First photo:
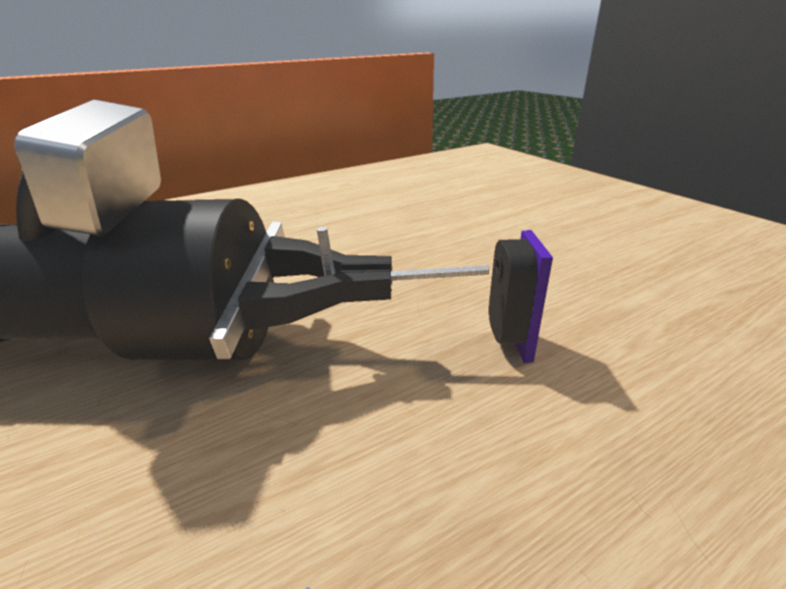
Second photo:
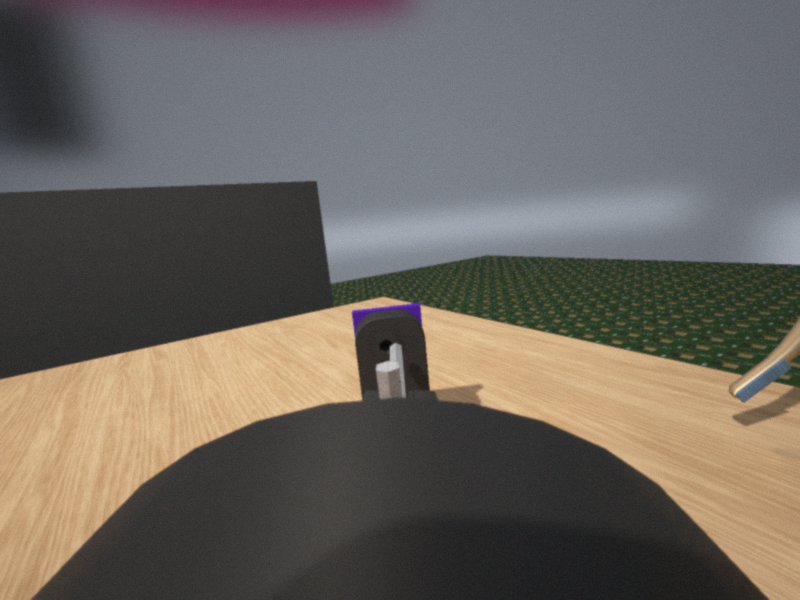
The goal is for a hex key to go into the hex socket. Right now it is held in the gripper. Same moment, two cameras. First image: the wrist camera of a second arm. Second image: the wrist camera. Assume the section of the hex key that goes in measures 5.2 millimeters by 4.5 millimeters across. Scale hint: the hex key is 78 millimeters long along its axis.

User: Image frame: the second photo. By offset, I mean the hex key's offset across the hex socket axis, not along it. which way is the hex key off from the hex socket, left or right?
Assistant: right
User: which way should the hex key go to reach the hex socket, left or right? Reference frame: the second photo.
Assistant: left
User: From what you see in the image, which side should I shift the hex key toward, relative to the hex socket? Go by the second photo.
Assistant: The left
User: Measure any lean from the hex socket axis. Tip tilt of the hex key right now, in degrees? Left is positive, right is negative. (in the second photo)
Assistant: -4°
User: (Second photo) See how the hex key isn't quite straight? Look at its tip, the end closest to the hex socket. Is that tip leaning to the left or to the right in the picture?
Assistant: Right
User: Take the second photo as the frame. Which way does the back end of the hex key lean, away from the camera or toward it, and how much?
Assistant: Away from the camera, 3 degrees.
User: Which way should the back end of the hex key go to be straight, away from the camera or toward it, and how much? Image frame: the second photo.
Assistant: Toward the camera, 3 degrees.
